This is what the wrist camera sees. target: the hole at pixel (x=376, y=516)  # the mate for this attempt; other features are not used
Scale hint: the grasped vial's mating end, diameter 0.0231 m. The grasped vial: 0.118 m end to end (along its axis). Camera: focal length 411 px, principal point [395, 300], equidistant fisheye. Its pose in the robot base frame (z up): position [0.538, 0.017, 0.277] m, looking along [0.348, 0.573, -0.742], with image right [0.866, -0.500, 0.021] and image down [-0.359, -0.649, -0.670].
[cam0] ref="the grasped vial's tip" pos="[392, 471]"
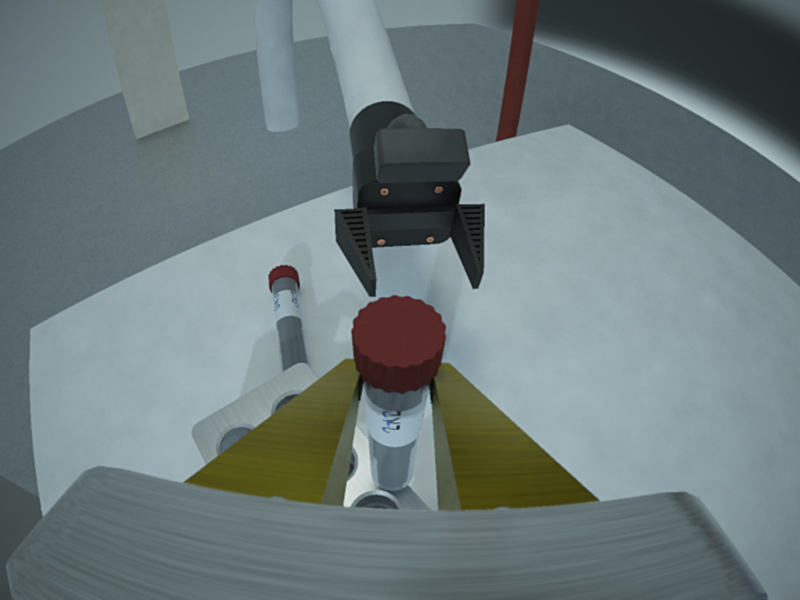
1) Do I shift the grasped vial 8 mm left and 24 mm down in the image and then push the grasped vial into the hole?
No. Swing the grasped vial's top 3 degrees down in the image, pivoting on its bottom. Then make that move, and guide it straight in.
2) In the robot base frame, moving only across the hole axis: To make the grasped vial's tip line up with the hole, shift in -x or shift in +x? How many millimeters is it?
-x, 19 mm
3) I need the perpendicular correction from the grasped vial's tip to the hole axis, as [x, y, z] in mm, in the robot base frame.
[-19.2, -16.6, 0.0]
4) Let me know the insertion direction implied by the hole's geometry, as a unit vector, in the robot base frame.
[0.00, 0.00, -1.00]
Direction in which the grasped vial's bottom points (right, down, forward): [-0.02, 0.70, 0.71]
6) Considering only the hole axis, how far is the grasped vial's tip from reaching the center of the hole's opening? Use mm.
Can't tell exactly when looking along the axis: probably 0 to 19 mm. A side view would help.
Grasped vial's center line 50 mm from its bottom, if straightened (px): [393, 435]
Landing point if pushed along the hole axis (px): [392, 475]
